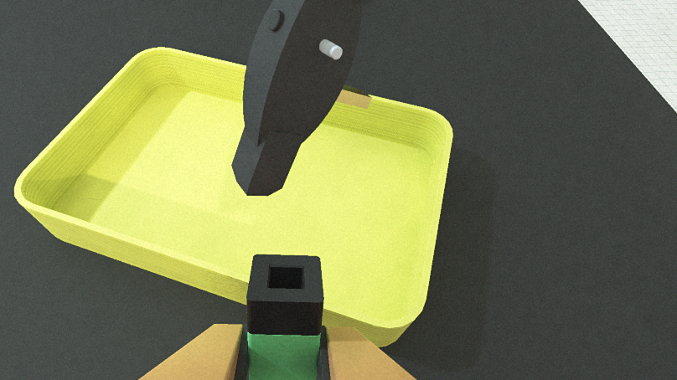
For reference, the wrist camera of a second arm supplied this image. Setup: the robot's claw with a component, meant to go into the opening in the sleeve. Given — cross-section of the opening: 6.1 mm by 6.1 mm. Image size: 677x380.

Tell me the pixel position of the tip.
x=252, y=188

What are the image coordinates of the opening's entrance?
x=286, y=276

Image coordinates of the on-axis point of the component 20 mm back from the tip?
x=307, y=43

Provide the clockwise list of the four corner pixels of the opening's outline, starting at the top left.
x=270, y=265, x=302, y=266, x=302, y=287, x=268, y=286

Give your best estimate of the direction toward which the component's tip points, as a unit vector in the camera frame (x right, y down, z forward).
[-0.37, 0.81, 0.45]

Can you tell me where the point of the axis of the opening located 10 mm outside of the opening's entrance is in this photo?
x=287, y=230

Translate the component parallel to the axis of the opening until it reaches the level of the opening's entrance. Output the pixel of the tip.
x=254, y=307

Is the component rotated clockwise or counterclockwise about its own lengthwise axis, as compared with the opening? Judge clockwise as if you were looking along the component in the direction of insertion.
counterclockwise

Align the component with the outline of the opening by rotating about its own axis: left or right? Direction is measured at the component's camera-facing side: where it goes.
left

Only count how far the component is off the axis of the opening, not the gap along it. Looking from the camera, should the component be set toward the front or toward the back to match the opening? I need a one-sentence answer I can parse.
It should be set toward the back.

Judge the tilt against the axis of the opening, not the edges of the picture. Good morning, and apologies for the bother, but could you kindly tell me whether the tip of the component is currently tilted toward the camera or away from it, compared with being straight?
Away

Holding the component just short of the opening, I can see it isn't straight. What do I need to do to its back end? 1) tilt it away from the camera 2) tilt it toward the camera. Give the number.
1

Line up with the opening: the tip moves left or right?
right

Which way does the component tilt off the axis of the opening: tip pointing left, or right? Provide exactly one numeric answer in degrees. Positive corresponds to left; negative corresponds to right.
+19

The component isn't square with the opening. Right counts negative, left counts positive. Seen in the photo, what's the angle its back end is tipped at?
-19°
